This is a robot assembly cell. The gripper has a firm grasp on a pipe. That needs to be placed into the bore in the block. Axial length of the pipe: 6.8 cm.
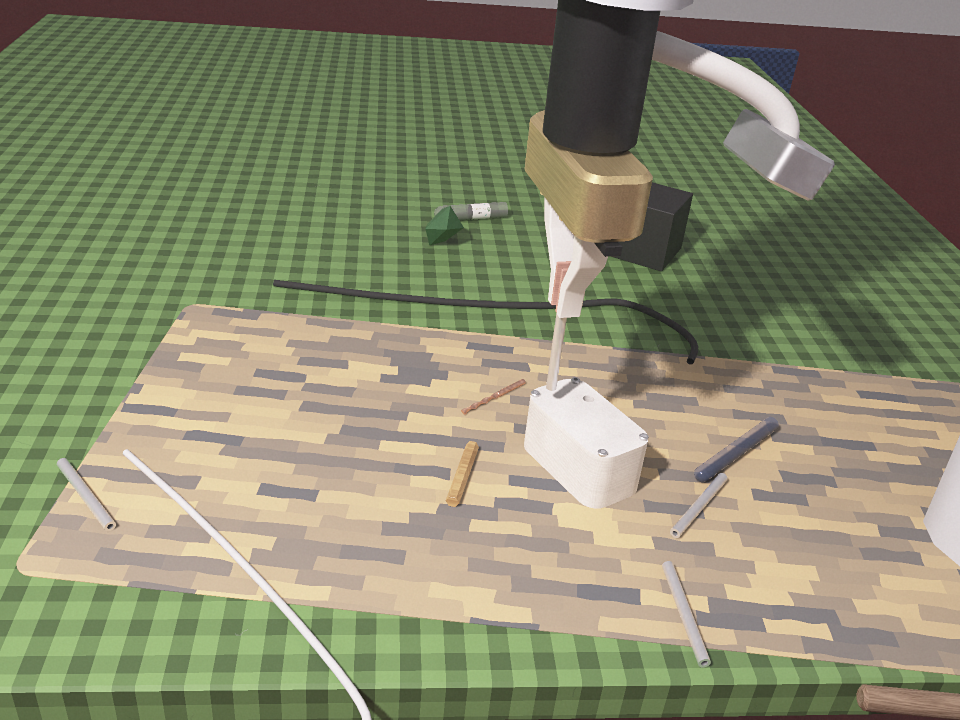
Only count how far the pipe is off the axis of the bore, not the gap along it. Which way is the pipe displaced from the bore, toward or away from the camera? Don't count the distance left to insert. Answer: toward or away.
toward
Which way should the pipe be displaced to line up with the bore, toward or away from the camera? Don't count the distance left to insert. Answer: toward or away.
away
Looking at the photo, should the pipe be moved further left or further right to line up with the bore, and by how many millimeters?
Further right, 24 mm
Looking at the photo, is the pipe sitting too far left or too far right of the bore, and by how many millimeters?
Too far left, 24 mm
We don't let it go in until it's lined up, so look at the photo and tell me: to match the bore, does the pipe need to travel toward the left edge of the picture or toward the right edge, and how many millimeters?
Toward the right edge, 24 mm
